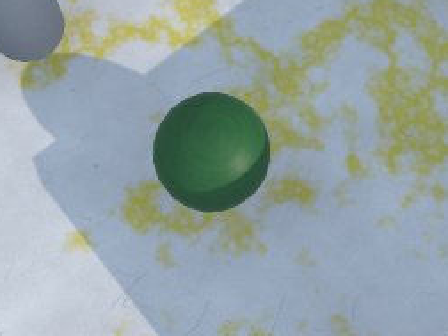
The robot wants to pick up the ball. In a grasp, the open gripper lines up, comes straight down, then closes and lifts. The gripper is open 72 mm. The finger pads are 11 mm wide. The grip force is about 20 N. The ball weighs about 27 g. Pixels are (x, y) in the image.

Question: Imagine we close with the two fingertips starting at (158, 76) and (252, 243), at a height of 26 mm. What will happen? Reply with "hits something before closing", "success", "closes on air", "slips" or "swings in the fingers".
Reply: success
